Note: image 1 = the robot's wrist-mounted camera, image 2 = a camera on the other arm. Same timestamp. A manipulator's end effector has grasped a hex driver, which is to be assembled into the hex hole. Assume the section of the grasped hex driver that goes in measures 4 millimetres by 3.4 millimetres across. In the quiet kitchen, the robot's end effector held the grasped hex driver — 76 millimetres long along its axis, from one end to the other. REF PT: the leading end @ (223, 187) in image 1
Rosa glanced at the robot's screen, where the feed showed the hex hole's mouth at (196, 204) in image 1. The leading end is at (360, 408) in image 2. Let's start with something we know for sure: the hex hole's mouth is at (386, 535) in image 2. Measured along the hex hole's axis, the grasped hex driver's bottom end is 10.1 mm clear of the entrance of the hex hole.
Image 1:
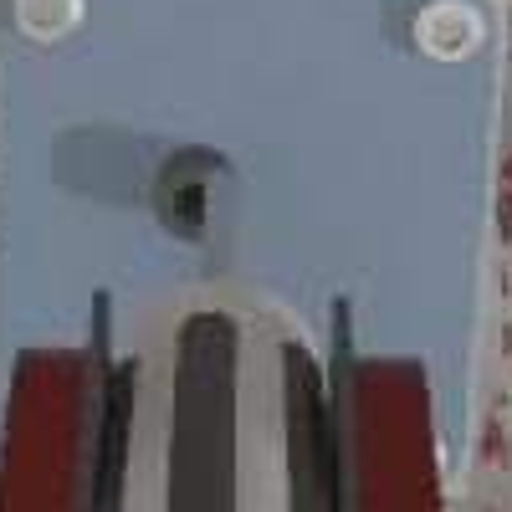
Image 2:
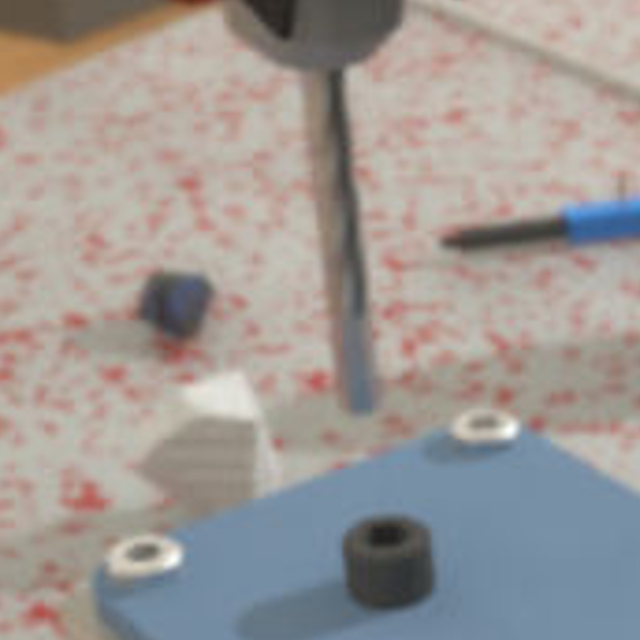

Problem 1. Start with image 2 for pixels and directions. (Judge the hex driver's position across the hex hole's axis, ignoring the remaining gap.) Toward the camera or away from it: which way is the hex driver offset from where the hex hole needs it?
Away
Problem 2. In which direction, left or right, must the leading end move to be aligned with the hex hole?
Right
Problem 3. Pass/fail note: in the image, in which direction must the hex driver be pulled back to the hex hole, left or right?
Right
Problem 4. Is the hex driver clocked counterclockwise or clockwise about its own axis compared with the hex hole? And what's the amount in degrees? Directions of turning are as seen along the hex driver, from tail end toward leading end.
Hard to tell from this view: probably between 10° clockwise and 22° counterclockwise. A closer look or another angle would help.
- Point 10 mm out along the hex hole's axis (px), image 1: (194, 246)
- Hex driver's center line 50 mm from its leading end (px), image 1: (217, 464)
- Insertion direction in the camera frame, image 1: [0.03, -0.24, 0.97]
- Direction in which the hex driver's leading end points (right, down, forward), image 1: [0.03, -0.24, 0.97]
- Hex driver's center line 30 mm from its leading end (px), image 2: (325, 92)
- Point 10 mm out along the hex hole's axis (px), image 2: (375, 440)
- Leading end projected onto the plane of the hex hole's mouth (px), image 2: (371, 502)
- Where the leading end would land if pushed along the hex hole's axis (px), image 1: (224, 148)
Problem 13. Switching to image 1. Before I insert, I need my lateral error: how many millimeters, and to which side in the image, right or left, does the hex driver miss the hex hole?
2.5 mm, right
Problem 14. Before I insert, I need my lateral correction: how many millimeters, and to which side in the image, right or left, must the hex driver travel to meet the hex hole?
2.5 mm, left
